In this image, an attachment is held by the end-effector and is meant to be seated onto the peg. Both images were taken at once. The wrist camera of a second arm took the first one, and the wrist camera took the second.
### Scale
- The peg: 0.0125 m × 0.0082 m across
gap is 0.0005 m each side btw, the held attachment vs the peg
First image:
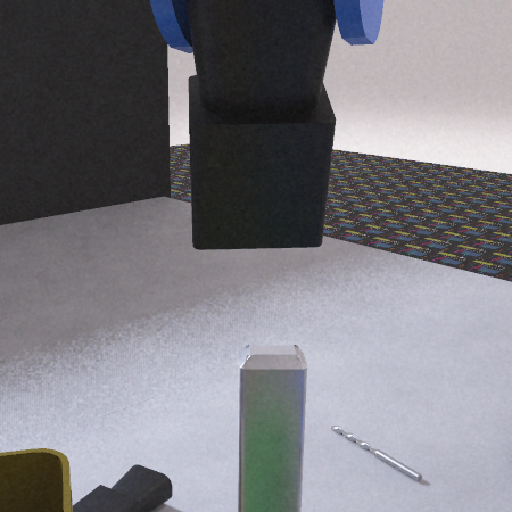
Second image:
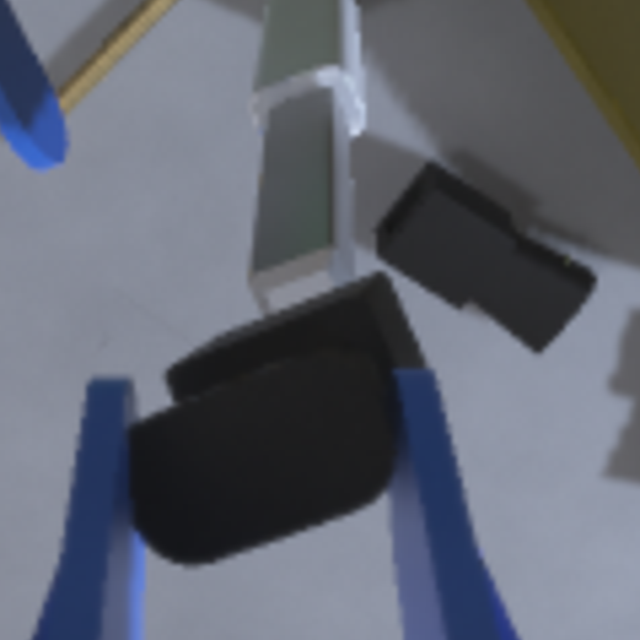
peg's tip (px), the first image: (272, 349)
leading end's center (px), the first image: (254, 219)
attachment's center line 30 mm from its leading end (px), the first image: (260, 54)
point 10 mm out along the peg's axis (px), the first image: (273, 299)
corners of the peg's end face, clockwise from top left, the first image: (245, 344), (297, 343), (300, 356), (247, 356)
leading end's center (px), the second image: (327, 374)
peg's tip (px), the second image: (301, 294)
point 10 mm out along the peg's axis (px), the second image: (300, 330)
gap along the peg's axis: 2.53 cm
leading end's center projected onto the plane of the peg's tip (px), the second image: (326, 278)
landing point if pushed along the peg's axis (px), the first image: (252, 352)
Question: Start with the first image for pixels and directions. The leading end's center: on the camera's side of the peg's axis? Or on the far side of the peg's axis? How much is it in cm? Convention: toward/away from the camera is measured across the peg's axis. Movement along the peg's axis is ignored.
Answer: camera's side, 0.12 cm
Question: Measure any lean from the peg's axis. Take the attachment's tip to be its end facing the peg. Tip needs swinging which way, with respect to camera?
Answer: Toward the camera.
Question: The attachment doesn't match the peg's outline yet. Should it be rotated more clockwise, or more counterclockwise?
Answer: It should be rotated more clockwise.
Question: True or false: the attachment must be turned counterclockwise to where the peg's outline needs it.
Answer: False
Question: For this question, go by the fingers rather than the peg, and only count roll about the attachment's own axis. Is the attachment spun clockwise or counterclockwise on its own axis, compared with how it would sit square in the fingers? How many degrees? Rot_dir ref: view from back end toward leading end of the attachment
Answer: counterclockwise, 21°
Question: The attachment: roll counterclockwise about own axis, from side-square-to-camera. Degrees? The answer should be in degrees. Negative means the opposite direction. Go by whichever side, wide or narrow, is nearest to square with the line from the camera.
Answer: 5
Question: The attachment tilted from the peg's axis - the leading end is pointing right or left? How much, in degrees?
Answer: left, 1°
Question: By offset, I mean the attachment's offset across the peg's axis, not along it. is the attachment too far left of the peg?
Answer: yes
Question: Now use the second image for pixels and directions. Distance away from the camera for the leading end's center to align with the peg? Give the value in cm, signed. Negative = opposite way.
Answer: 0.24
